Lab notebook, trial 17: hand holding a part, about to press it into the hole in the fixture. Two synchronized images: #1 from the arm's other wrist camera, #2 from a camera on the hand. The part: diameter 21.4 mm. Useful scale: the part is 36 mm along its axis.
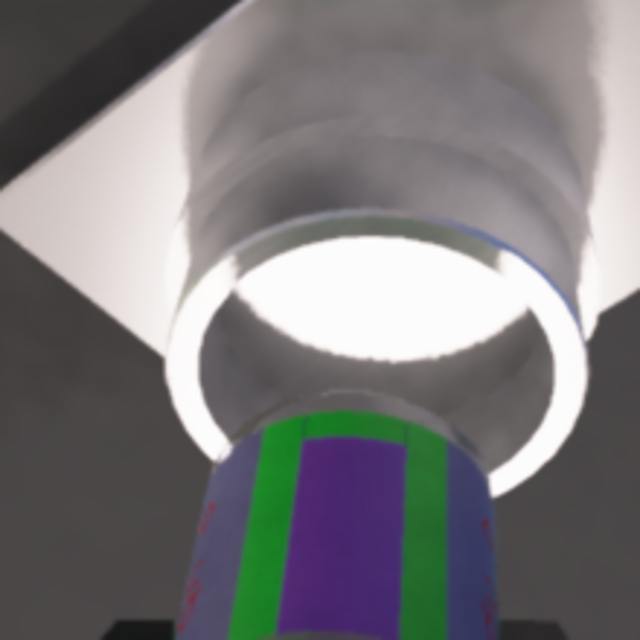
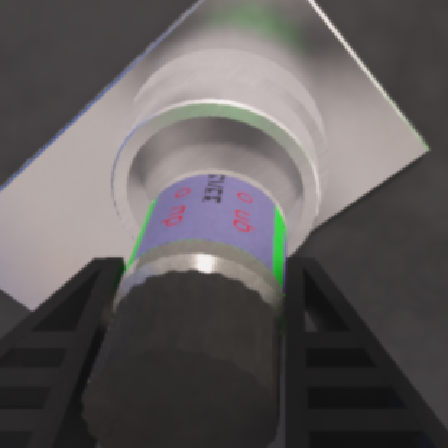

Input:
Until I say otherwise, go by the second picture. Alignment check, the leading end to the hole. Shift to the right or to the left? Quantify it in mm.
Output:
1.1 mm left
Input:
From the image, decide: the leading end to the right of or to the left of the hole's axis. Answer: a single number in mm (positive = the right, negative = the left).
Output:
1.1
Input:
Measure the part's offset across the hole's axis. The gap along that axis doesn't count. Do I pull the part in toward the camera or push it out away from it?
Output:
Push it out away from the camera, 1.0 mm.
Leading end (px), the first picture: [353, 472]
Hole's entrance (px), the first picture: [377, 379]
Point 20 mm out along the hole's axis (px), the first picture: [360, 610]
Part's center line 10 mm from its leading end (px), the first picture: [343, 595]
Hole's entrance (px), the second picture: [216, 199]
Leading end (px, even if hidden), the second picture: [218, 223]
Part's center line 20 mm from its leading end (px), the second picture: [201, 310]
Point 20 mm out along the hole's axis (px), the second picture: [200, 273]
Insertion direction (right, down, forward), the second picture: [0.00, -0.53, 0.85]
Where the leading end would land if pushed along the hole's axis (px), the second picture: [223, 195]
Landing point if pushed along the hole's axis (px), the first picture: [361, 386]
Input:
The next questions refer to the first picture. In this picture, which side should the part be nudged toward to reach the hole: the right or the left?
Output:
It should be nudged toward the right.
